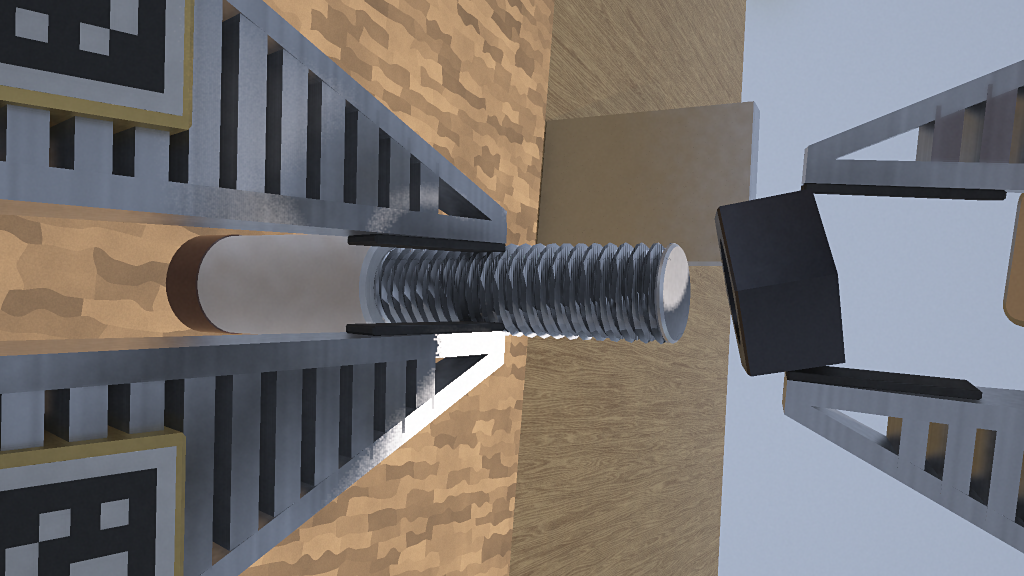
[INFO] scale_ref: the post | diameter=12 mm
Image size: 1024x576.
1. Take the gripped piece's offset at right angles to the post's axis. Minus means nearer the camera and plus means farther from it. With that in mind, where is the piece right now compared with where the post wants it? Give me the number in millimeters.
+5.4 mm
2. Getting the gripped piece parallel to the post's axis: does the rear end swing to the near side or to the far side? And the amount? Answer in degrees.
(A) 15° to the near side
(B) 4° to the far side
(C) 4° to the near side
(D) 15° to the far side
A
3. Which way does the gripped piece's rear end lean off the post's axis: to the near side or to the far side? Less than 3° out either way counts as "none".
far side
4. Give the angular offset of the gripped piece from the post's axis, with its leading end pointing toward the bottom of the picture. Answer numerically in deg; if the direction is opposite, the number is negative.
11
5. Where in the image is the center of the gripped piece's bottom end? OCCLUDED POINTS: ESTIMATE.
(729, 291)
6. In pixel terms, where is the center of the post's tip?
(677, 293)
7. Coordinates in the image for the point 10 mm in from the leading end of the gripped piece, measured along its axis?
(818, 276)
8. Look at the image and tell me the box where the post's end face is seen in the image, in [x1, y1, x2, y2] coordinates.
[662, 243, 691, 343]
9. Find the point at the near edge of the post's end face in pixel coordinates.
(662, 293)
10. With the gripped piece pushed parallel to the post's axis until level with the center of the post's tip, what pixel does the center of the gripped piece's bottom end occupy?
(690, 290)
